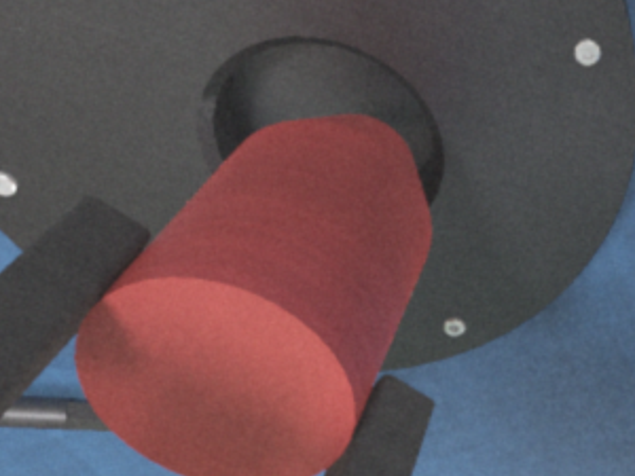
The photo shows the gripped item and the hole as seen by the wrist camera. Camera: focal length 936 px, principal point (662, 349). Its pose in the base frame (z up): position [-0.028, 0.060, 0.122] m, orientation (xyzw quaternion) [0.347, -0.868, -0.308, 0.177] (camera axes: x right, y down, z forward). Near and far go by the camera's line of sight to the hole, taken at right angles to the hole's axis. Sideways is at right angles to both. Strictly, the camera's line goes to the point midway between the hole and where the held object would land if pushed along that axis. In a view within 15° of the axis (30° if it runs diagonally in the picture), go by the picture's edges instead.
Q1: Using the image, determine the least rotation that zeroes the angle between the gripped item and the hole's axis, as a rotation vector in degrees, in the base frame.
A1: [1, -8, 0]
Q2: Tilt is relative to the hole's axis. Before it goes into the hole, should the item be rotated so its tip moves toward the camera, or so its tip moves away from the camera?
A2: It should be rotated so its tip moves toward the camera.
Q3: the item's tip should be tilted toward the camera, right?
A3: yes
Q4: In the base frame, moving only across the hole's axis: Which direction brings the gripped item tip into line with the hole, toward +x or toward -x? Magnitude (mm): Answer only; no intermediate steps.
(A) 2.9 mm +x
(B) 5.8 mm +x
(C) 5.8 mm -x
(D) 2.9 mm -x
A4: B
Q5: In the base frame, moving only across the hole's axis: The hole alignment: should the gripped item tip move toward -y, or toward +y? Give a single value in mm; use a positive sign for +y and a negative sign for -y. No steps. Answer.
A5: +2.8
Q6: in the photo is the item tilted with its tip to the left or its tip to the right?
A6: right
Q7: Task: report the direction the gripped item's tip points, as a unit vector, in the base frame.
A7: [-0.14, -0.01, -0.99]
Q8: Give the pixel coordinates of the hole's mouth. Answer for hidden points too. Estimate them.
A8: (324, 150)
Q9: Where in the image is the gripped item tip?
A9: (361, 164)
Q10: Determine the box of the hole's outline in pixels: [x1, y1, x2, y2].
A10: [210, 48, 432, 238]
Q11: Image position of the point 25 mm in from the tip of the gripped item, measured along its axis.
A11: (316, 235)
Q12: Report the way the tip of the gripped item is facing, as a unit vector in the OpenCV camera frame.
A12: [0.01, -0.59, 0.81]
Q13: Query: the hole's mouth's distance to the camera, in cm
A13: 17.4 cm
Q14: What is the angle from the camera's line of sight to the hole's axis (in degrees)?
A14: 32 deg
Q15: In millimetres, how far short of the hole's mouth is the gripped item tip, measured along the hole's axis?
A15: 1.4 mm
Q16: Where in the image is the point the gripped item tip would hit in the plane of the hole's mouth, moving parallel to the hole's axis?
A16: (362, 160)
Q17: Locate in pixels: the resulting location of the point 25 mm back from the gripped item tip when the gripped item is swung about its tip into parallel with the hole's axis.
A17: (337, 248)
